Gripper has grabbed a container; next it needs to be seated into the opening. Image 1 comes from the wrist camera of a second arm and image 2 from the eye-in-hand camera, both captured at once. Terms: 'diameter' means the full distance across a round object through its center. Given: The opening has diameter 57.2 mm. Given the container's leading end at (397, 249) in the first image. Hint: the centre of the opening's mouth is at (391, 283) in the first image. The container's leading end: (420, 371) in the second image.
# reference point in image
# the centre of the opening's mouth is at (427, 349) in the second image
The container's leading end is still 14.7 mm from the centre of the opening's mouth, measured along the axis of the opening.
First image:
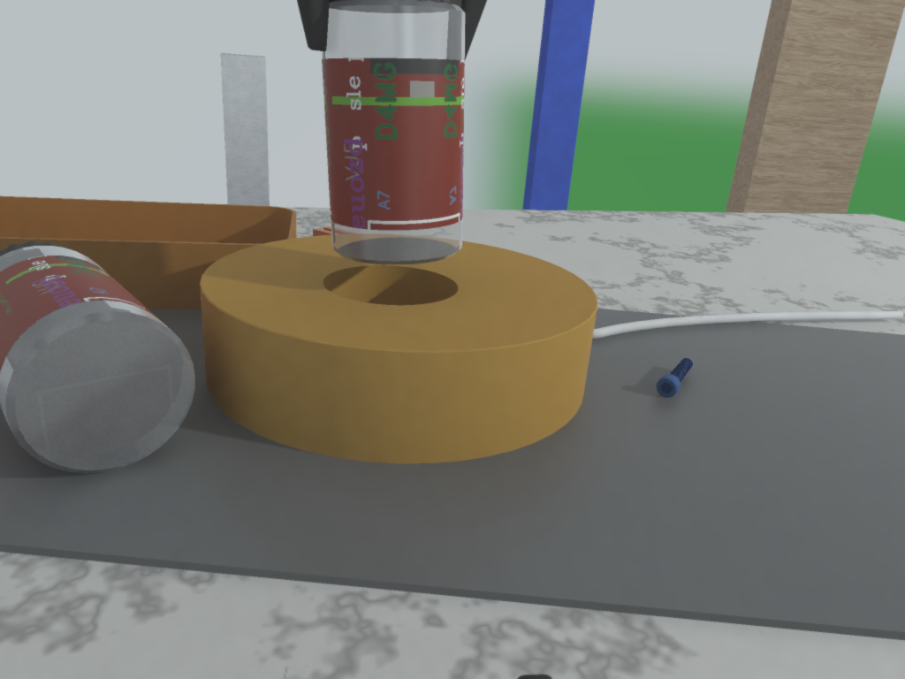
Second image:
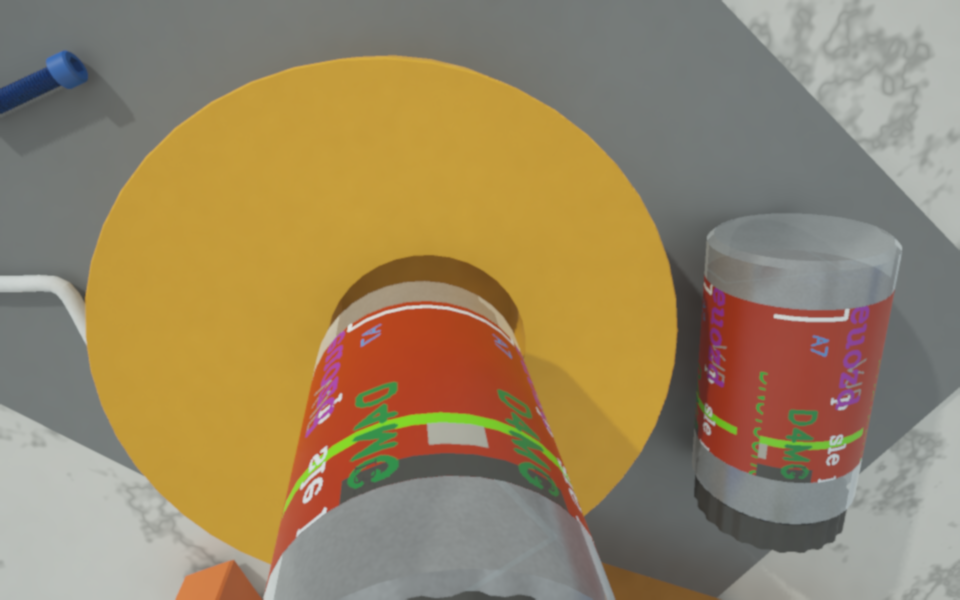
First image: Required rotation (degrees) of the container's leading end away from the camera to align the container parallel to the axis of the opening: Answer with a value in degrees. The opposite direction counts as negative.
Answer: 1

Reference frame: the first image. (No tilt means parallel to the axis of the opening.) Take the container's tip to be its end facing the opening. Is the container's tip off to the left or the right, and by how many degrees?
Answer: The right, 4°

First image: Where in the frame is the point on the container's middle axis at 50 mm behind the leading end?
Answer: (395, 124)

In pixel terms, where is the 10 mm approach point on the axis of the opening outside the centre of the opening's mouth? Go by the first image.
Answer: (392, 260)

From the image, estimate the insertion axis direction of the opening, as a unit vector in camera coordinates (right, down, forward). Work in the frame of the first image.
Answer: [-0.07, 0.93, 0.36]

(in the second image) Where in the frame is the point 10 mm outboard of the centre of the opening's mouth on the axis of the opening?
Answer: (427, 365)

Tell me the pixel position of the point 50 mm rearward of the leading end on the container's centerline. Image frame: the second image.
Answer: (430, 505)

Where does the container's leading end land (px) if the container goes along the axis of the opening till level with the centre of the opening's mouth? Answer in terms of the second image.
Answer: (420, 346)

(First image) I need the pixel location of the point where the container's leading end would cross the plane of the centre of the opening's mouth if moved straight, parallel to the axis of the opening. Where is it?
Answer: (396, 283)
